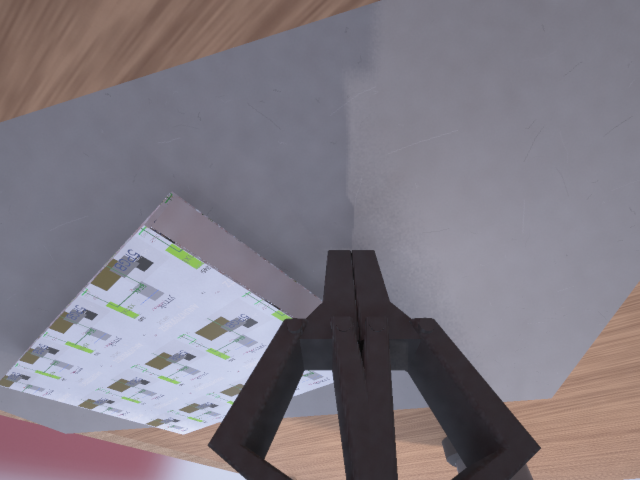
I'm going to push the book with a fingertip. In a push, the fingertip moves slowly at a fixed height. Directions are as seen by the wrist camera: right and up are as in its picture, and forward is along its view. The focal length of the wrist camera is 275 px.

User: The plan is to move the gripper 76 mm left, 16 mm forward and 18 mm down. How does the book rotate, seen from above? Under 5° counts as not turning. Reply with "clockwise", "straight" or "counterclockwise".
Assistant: counterclockwise

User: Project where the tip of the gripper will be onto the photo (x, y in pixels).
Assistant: [193, 300]

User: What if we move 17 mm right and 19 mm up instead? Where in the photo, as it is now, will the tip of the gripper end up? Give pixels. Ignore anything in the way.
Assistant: [389, 225]

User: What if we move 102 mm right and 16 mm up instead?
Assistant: [582, 232]
